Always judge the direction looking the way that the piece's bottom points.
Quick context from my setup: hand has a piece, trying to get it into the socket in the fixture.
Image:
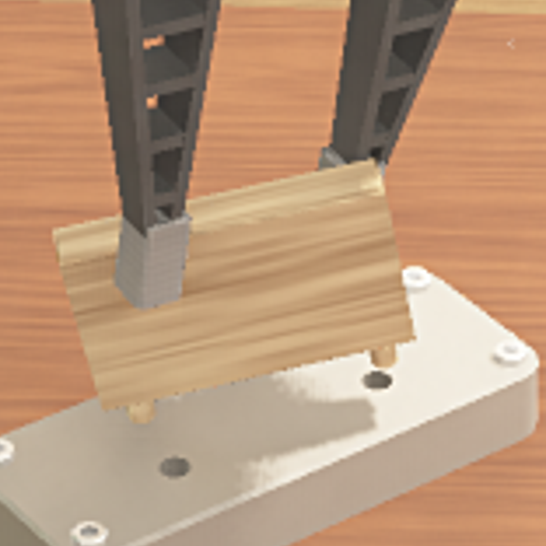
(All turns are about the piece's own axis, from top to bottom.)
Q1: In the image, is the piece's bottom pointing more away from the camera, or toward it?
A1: Away
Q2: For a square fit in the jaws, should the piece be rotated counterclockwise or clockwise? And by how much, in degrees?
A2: Counterclockwise, 28°
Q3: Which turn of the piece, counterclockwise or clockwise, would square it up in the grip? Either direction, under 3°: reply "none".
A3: Counterclockwise
